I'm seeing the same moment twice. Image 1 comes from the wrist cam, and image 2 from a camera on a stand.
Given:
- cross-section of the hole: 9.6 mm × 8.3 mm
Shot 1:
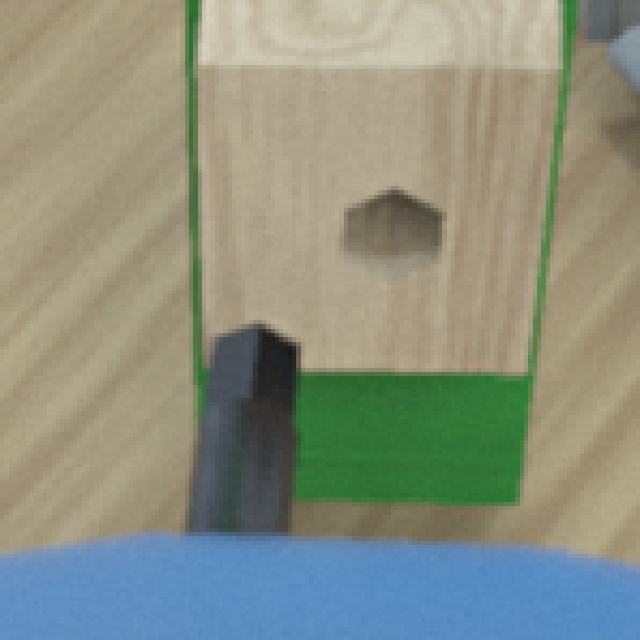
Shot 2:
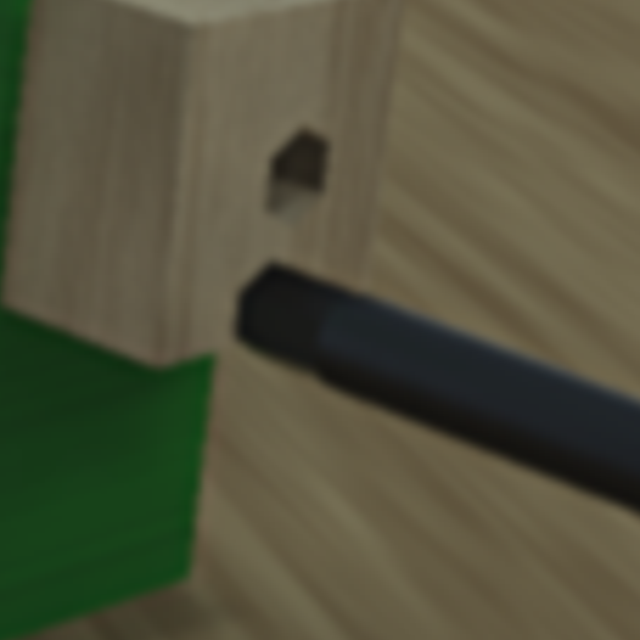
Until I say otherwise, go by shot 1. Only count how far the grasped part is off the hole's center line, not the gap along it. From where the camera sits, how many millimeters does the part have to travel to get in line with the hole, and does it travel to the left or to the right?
10.9 mm, to the right
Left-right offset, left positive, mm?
10.9 mm
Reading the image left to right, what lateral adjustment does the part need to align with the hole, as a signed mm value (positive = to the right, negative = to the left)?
+10.9 mm
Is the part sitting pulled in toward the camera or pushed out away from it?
Pushed out away from the camera, 8.2 mm.
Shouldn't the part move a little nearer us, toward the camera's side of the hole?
Yes
